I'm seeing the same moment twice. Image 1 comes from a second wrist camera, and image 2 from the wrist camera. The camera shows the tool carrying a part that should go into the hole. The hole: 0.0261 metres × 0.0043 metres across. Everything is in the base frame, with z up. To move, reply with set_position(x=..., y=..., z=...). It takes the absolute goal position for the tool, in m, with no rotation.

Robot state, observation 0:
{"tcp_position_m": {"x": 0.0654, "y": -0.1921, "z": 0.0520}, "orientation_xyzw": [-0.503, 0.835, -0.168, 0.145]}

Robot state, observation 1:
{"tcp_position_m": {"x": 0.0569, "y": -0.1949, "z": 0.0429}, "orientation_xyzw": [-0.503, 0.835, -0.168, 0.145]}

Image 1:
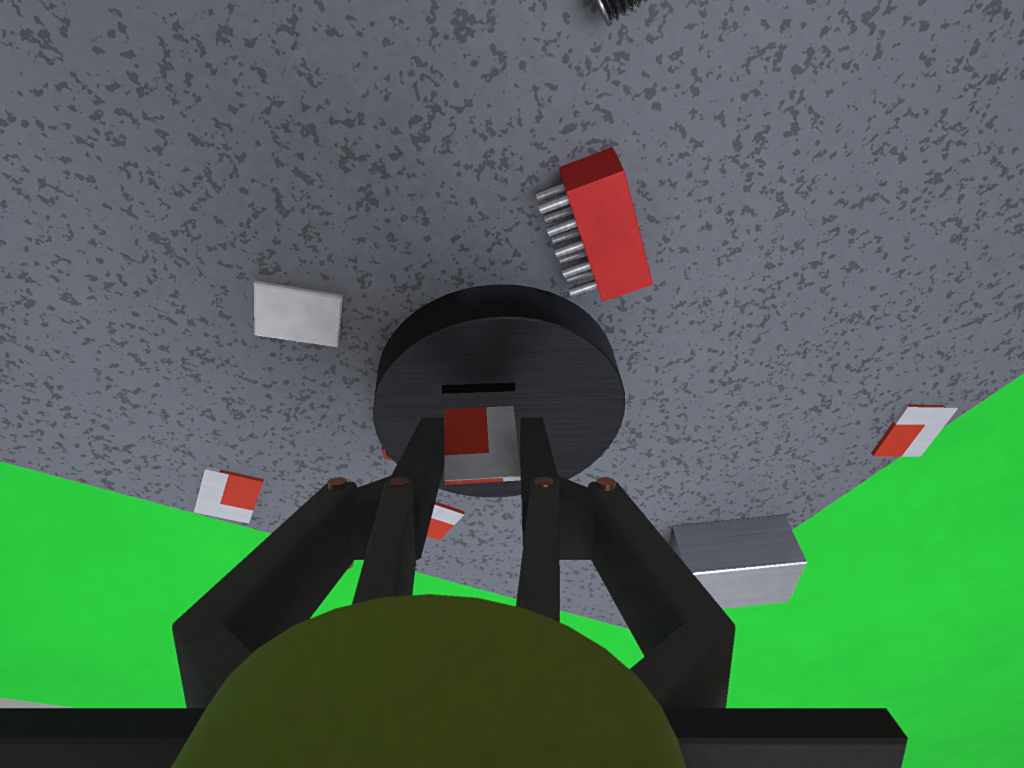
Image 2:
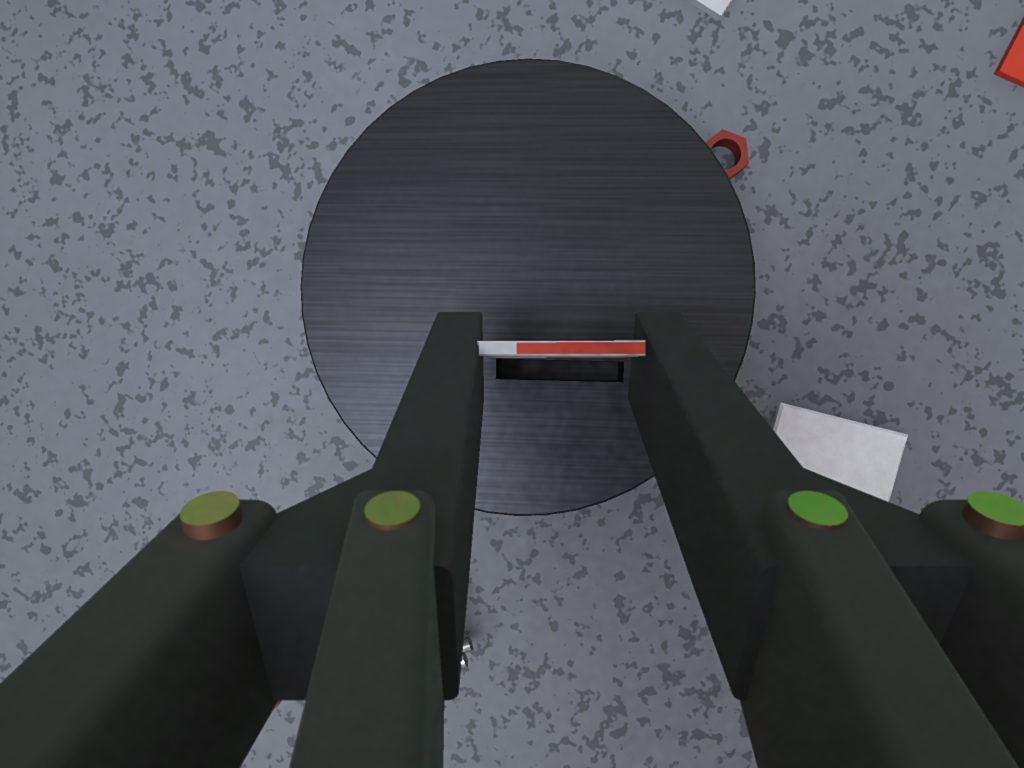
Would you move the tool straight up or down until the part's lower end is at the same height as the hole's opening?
set_position(x=0.0569, y=-0.1949, z=0.0357)

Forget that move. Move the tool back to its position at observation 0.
set_position(x=0.0654, y=-0.1921, z=0.0520)
